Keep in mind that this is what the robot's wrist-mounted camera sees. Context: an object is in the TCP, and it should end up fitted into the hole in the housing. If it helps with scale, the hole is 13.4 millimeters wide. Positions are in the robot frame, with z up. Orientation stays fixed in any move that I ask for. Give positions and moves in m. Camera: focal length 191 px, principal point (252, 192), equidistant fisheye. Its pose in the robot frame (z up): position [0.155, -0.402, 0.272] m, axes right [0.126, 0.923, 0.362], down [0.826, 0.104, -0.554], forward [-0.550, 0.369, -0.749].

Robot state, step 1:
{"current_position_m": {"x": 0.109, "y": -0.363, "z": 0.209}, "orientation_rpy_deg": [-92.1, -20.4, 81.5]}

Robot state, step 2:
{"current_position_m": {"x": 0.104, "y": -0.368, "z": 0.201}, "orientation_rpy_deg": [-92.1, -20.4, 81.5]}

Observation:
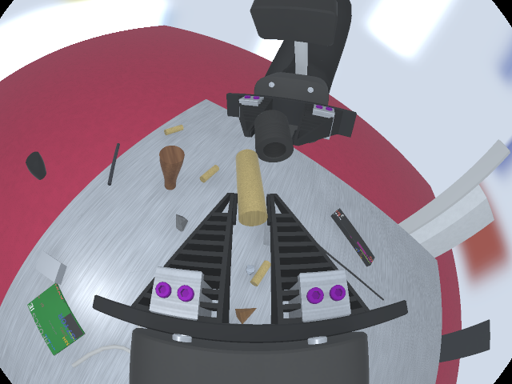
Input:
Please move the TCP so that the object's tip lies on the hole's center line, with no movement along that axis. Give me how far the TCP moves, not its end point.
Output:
{"x": 0.002, "y": 0.013, "z": 0.010}
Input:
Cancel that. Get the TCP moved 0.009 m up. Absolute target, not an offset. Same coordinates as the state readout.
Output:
{"x": 0.104, "y": -0.368, "z": 0.210}
